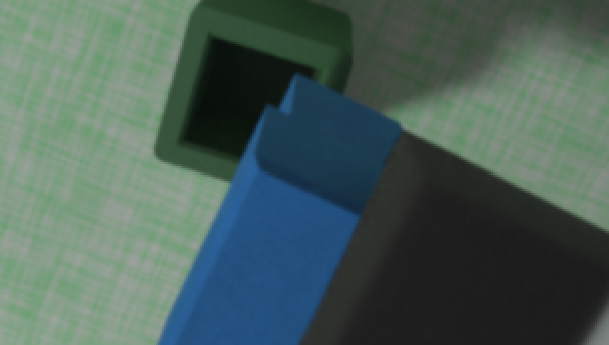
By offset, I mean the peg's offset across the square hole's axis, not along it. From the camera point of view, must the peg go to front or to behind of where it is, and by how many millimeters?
To front, 3.1 mm
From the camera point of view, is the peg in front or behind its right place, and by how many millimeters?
Behind, 3.1 mm
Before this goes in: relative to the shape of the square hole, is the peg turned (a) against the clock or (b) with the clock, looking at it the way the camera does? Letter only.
b
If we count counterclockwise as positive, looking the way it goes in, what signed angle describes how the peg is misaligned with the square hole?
-8.3°
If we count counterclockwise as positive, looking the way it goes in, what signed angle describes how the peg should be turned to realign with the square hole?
8.3°
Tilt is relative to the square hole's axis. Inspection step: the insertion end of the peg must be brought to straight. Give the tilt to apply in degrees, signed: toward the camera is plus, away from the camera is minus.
5.3°
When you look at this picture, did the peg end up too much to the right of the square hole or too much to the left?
right
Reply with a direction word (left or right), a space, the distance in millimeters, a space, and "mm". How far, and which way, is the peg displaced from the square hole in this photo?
right 14.8 mm
